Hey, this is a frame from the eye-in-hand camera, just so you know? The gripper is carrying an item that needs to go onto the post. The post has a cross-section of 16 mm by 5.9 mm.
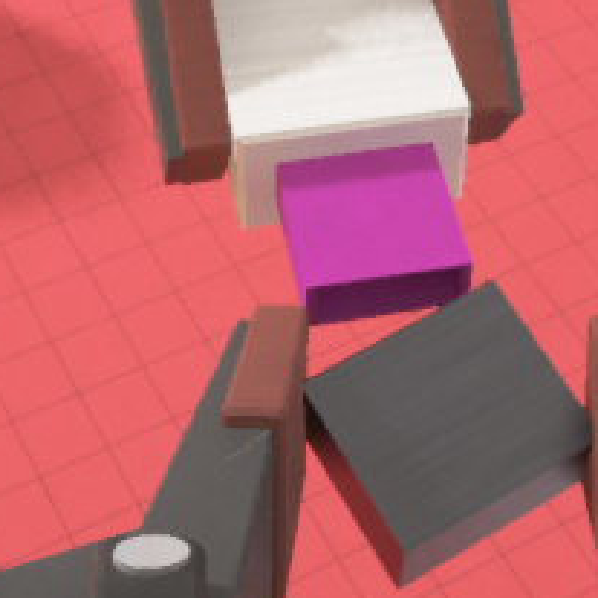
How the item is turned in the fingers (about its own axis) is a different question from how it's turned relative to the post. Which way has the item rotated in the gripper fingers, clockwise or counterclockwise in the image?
Clockwise

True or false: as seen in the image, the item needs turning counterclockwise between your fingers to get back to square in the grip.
True

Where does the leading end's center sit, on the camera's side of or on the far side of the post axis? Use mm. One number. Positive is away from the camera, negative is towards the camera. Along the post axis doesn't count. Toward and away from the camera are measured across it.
2

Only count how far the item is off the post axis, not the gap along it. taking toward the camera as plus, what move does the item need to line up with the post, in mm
+2 mm

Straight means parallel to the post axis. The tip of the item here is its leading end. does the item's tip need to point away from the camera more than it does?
yes

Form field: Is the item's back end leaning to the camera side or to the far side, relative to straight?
The back end leans 17° to the far side.

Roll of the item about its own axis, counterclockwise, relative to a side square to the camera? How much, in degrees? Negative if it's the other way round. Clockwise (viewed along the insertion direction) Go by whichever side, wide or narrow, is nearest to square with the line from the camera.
-16

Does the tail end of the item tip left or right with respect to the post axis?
right

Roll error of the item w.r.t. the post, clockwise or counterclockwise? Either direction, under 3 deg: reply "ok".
counterclockwise

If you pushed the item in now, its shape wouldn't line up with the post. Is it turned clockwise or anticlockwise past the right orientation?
It's turned anticlockwise past it.

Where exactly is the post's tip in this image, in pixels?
[388, 295]

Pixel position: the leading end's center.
[394, 352]

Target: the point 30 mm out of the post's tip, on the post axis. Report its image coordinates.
[466, 571]

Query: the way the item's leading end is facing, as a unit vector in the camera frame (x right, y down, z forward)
[-0.53, -0.74, 0.41]

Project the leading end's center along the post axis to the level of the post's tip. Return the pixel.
[382, 309]

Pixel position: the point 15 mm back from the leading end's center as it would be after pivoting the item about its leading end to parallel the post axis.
[431, 487]

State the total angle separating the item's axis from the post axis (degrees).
23 deg
